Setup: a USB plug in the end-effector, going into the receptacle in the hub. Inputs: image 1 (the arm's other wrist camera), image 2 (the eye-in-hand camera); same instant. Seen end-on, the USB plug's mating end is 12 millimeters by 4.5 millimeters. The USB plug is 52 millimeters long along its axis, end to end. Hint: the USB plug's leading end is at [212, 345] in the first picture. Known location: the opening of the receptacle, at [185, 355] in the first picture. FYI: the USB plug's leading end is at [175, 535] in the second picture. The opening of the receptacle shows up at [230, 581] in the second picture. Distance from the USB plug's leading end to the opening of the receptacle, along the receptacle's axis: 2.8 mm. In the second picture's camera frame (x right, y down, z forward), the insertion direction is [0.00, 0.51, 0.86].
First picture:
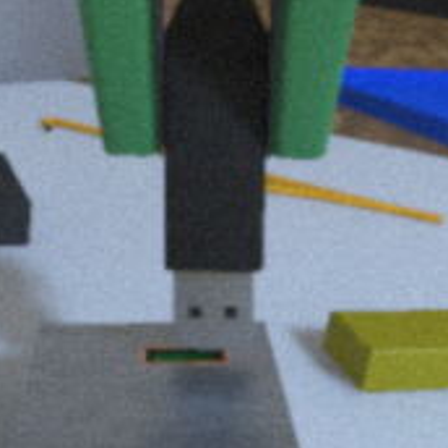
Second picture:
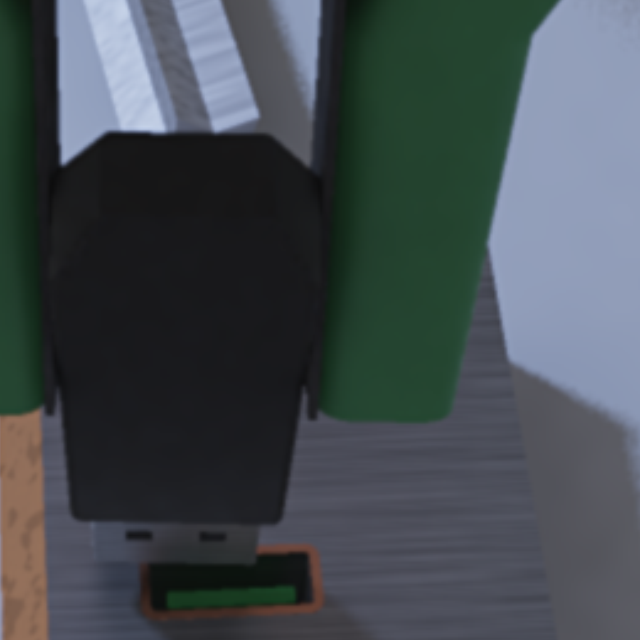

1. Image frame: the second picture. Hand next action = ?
Swing the USB plug's tail end 12.2 degrees further from the camera, pivoting on its tip. Turn it 4.3 degrees anticlockwise, as seen from its tail end. Move the USB plug 0.004 m to the right and 0.002 m nearer to the camera. Then slide it straight in.
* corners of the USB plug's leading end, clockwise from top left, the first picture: [173, 341], [251, 342], [253, 350], [172, 349]
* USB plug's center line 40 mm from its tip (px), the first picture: [215, 75]
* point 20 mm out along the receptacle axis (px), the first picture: [186, 233]
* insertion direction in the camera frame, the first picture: [-0.01, 0.93, 0.36]
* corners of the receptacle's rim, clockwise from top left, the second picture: [147, 558], [309, 551], [315, 604], [151, 612]
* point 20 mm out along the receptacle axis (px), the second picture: [240, 422]
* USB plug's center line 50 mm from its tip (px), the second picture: [187, 190]
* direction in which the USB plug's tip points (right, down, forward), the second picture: [0.00, 0.31, 0.95]
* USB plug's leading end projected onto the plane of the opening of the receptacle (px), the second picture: [174, 556]
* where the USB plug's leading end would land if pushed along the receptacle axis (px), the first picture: [212, 362]
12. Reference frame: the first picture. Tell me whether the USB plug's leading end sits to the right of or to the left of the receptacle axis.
right
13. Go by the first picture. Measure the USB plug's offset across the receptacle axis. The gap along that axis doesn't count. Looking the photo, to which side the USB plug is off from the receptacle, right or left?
Right
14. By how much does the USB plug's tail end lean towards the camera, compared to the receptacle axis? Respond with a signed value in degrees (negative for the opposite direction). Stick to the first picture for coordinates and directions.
-12.3
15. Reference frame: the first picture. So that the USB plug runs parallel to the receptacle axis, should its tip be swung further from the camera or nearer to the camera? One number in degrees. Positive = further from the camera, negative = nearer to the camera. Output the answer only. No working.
12.3
